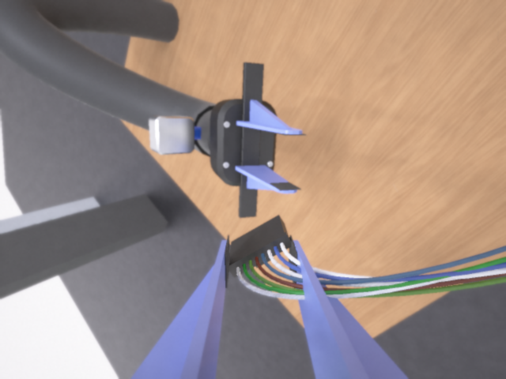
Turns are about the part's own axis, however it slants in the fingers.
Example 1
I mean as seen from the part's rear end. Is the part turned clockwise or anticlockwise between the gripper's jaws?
anticlockwise
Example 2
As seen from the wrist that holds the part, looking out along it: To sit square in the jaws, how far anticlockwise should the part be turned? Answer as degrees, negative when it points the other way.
-31.7
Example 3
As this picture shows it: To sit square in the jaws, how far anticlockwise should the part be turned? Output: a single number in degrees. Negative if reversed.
-31.7
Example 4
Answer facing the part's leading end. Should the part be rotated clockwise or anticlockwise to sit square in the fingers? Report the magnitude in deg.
anticlockwise, 31.7°
